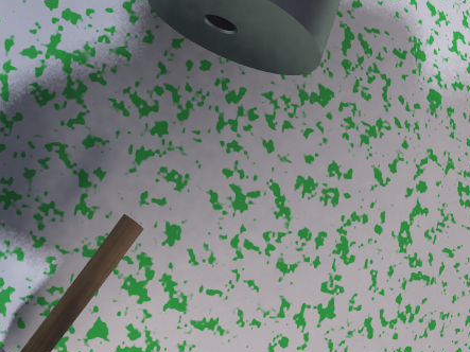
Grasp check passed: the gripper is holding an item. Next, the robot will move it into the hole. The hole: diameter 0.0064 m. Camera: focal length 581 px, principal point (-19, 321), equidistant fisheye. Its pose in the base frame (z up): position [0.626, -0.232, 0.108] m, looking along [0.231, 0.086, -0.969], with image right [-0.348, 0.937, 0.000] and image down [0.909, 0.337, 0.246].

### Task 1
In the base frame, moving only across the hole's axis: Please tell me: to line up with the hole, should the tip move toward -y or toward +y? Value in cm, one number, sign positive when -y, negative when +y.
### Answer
0.0
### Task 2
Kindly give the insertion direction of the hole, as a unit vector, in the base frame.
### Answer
[-1.00, 0.05, 0.00]
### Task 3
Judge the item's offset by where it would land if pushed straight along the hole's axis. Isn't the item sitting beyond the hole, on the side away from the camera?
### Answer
Yes
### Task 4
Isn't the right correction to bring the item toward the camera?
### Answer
Yes
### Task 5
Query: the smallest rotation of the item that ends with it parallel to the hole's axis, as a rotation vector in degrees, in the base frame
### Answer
[0, 0, 12]
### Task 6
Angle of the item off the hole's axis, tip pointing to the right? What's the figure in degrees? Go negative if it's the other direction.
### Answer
12.0
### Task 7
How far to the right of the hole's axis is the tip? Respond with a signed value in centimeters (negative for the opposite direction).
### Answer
-0.1
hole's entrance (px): (220, 24)
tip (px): (133, 221)
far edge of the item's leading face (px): (133, 222)
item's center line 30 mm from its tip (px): (43, 340)
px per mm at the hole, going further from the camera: 1.9
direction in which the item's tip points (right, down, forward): [0.58, -0.79, -0.20]
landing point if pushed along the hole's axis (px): (215, 29)
